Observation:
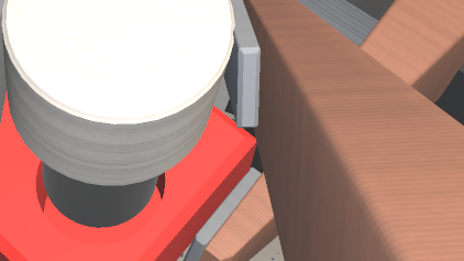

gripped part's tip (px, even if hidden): (99, 174)
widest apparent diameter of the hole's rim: 130 px
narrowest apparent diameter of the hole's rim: 124 px
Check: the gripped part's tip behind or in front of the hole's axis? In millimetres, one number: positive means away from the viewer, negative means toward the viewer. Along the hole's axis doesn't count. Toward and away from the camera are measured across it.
0.4
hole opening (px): (100, 179)
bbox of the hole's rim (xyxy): [36, 119, 165, 244]
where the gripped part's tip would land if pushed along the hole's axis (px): (99, 176)
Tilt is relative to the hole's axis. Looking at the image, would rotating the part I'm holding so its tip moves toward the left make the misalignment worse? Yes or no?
Yes
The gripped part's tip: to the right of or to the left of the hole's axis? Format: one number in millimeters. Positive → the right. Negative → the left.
-0.1
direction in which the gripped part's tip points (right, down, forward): [-0.10, 0.59, 0.80]
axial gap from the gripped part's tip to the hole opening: 0.7 mm
